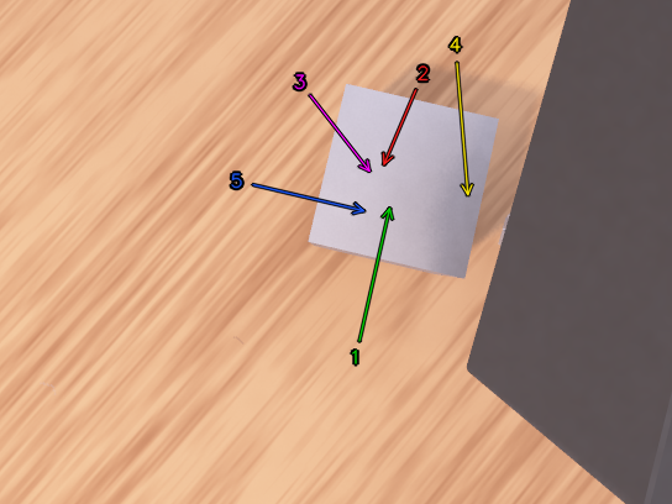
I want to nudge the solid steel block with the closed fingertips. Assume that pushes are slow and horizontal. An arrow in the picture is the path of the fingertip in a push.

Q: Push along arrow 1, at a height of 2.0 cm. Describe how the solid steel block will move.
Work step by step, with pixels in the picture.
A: The push goes from [359, 341] to [389, 208].
In the picture, it goes mostly up.
The center of mass is at [394, 190].
The push's line passes through the center of mass.
Pushing up, through the center of mass, slides it with almost no turn.
Answer: It slides along with almost no turn.
